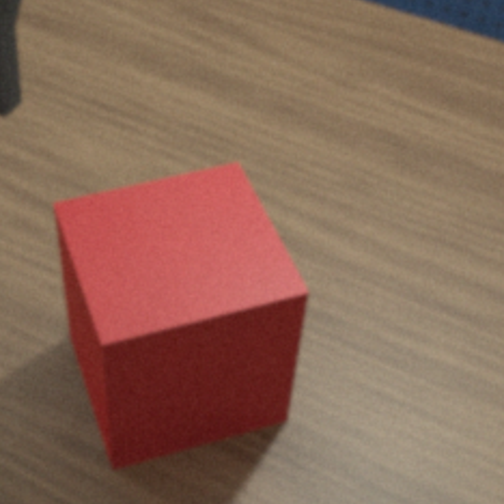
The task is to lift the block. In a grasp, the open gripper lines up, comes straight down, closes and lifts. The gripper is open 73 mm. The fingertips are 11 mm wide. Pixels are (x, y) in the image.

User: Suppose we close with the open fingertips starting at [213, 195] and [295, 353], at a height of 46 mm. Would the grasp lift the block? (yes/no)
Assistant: yes
